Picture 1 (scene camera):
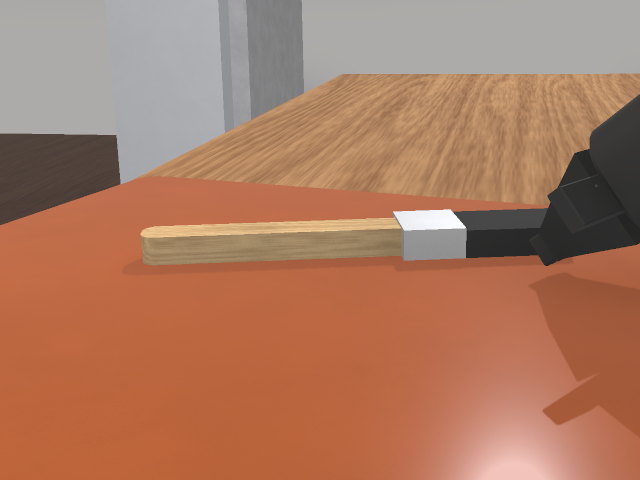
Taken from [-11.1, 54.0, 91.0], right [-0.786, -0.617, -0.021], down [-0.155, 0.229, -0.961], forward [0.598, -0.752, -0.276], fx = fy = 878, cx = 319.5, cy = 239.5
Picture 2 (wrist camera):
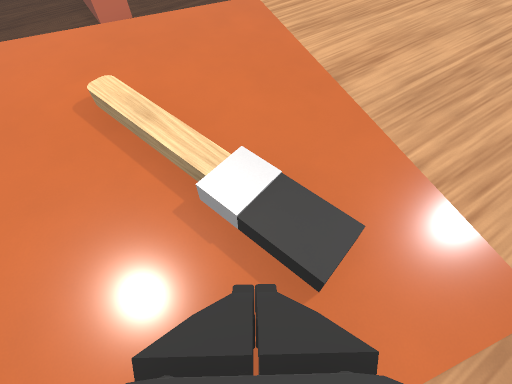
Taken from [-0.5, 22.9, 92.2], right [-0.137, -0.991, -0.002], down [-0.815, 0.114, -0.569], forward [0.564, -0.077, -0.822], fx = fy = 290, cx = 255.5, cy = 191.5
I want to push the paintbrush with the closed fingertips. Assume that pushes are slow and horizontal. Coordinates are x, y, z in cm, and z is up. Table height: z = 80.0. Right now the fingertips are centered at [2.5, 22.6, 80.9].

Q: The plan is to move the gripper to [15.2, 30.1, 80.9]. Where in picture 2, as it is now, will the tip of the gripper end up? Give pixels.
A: [103, 101]

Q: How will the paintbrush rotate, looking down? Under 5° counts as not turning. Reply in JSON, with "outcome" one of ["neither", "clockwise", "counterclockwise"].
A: {"outcome": "neither"}
